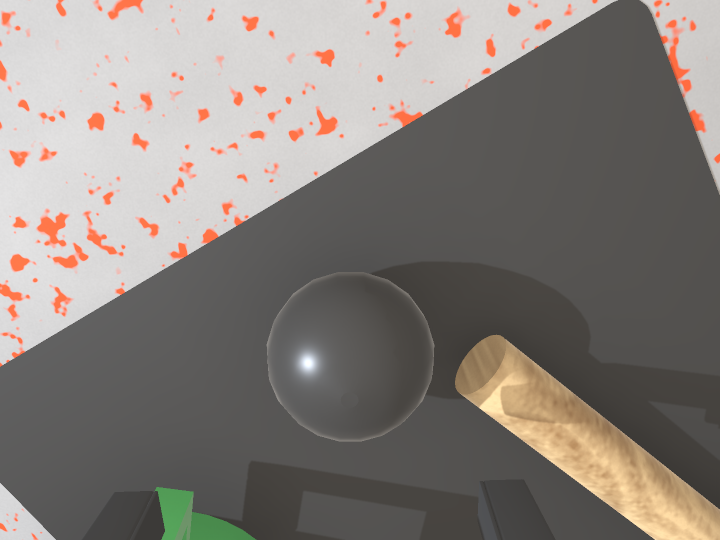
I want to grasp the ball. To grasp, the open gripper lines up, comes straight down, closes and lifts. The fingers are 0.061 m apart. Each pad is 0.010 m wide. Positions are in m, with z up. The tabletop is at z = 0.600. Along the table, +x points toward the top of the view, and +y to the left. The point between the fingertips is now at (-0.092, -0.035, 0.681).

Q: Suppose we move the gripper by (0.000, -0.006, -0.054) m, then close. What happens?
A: It's held firmly, and lifts cleanly.

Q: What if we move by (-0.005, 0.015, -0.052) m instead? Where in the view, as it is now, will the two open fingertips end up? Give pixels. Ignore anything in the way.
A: (172, 388) and (386, 381)

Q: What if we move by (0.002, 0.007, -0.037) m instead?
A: (182, 396) and (420, 388)

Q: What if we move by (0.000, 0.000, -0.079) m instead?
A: (242, 333) and (428, 326)
